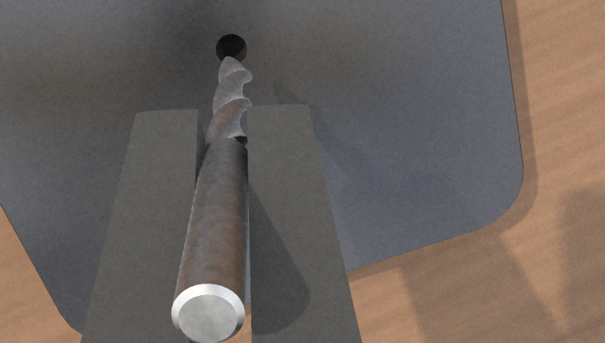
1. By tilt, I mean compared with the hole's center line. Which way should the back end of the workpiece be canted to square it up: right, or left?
It should be canted right.
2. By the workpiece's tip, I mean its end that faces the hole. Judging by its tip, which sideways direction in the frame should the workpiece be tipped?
Left
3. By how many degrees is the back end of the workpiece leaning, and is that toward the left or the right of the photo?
6°, toward the left.
